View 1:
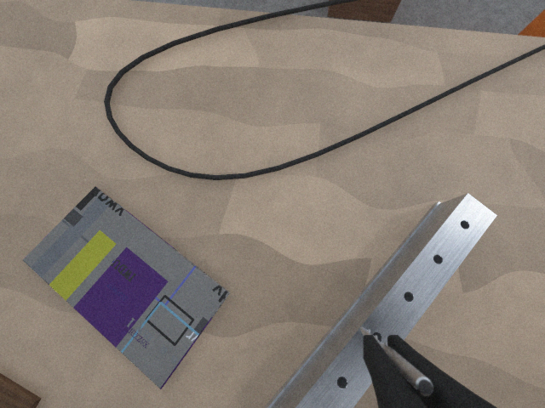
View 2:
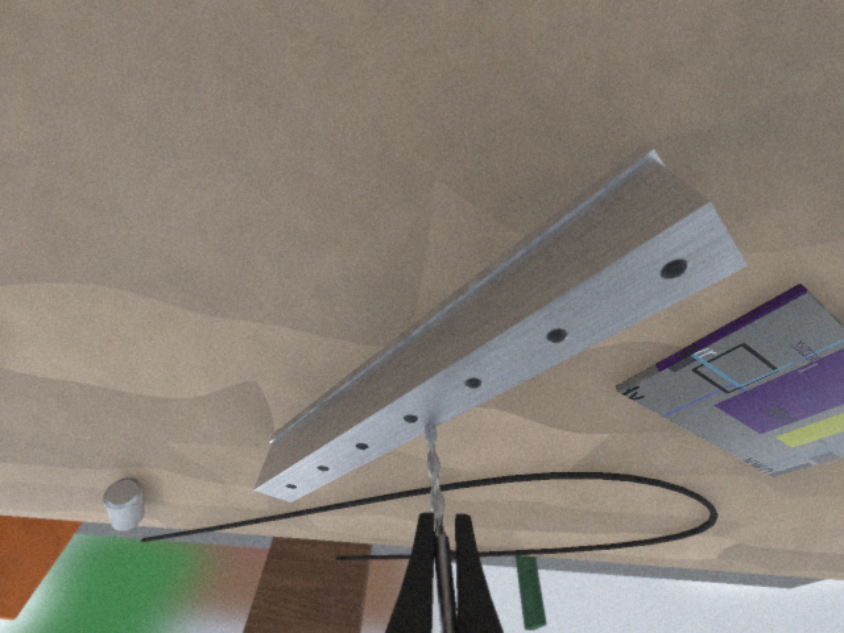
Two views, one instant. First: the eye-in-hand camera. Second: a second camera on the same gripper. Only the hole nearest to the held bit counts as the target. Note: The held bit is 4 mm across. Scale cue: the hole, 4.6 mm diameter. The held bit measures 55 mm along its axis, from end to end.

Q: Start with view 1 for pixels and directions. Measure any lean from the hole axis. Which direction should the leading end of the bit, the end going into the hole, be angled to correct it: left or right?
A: left
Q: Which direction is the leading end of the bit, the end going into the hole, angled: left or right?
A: right
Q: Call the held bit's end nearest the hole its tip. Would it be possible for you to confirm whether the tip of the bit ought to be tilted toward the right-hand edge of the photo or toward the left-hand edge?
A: It ought to be tilted toward the left-hand edge.
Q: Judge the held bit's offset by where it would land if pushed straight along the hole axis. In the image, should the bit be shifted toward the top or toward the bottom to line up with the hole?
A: Toward the bottom
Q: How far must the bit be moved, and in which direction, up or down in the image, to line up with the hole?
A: 3.4 mm down
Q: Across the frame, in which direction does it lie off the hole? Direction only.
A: left
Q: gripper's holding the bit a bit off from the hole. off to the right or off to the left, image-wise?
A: to the left
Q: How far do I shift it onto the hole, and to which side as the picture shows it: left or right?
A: 5.9 mm to the right
